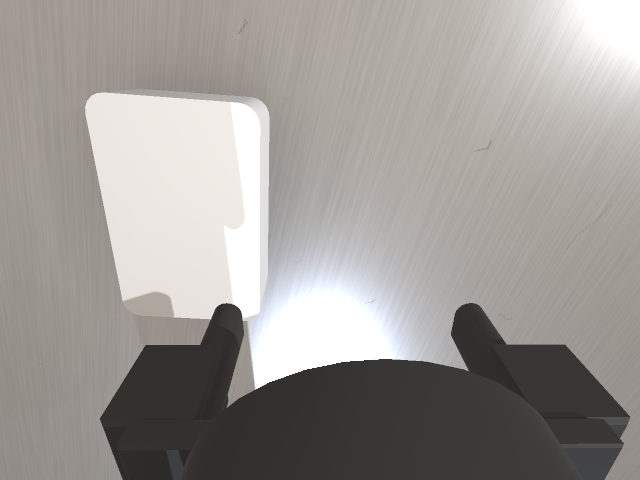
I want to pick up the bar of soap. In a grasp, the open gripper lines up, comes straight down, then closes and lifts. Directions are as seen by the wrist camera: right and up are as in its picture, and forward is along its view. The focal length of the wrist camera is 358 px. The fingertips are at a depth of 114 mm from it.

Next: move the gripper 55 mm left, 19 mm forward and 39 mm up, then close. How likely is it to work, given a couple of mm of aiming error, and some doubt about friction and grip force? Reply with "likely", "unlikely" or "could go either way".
likely

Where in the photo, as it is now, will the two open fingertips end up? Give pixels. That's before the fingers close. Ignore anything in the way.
(106, 204) and (284, 205)

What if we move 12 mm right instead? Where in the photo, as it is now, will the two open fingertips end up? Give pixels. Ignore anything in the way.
(283, 320) and (489, 319)

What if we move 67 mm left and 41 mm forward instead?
(109, 298) and (262, 298)

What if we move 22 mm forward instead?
(256, 306) and (429, 306)
